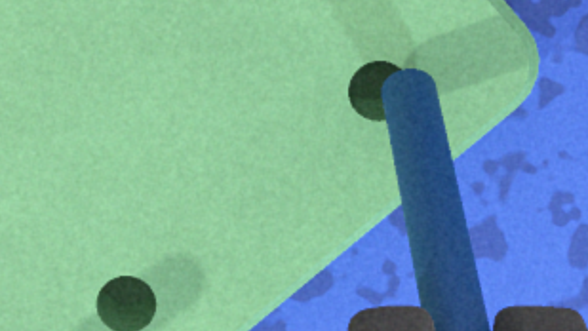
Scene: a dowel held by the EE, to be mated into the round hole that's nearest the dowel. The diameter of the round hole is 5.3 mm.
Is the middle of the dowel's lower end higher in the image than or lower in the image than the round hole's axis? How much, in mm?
0 mm
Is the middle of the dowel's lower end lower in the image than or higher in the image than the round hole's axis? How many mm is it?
0 mm
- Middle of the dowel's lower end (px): (408, 90)
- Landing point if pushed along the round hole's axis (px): (406, 86)
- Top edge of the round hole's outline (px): (380, 60)
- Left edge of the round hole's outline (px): (348, 90)
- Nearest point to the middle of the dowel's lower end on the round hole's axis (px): (381, 95)
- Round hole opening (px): (379, 91)
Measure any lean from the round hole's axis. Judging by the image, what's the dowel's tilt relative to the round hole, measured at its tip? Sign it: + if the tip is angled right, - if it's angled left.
-2°
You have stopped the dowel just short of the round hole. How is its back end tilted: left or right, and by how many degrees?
Right, 2°
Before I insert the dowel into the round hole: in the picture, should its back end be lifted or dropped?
Lifted
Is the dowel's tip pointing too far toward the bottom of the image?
No
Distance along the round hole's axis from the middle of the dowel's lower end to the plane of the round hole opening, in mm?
Unclear from nearly end-on: roughly 0 to 11 mm. A look from the side would help.
